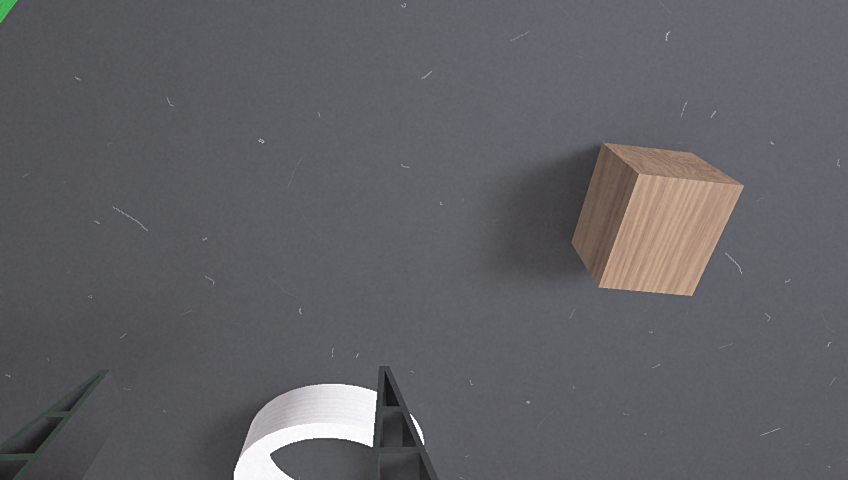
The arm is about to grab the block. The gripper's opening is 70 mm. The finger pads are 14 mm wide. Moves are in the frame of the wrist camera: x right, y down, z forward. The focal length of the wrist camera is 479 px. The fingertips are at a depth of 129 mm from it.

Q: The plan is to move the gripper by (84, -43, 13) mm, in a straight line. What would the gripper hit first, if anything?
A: Nothing

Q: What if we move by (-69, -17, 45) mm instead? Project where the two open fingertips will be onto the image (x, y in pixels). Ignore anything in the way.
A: (7, 303) and (203, 301)

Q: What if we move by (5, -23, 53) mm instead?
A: (222, 285) and (406, 283)

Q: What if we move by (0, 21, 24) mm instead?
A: (166, 431) and (387, 427)
